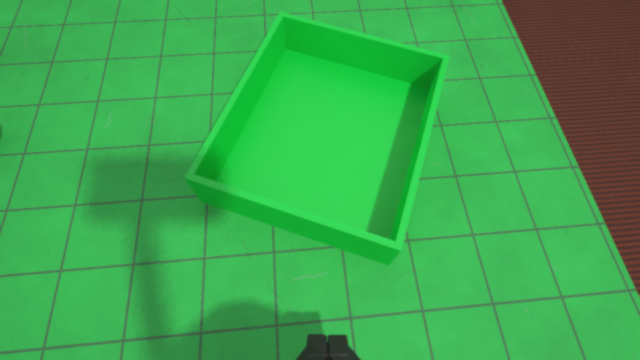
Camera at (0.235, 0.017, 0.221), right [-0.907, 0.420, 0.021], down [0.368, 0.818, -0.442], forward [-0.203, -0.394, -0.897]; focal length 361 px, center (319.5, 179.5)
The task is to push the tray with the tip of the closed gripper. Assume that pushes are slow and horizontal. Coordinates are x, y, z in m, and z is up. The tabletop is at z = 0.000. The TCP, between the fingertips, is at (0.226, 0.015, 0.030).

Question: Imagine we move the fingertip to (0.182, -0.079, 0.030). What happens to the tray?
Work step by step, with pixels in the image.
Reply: The push goes from (326, 344) to (326, 157).
In the image, it goes mostly up.
The center of mass is at (328, 131). Projected to the push's height, it's at (330, 114).
The push's line passes through the center of mass.
Pushing up, through the center of mass, slides it with almost no turn.
Answer: It slides along with almost no turn.
